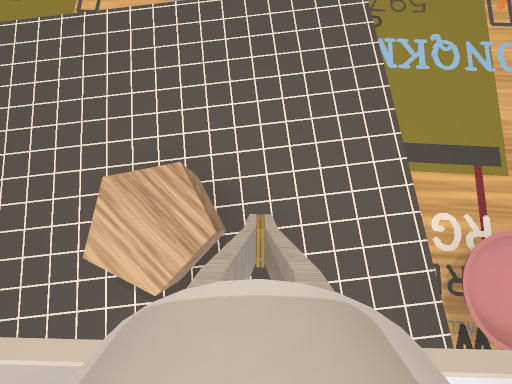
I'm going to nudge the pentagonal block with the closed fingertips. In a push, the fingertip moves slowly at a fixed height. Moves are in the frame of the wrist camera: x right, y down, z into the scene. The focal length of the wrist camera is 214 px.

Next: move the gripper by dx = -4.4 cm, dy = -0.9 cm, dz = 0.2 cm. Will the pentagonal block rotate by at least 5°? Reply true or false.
false

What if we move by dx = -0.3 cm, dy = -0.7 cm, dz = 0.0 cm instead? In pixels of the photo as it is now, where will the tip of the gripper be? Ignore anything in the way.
(255, 219)

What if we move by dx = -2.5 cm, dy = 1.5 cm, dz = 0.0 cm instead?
(221, 253)
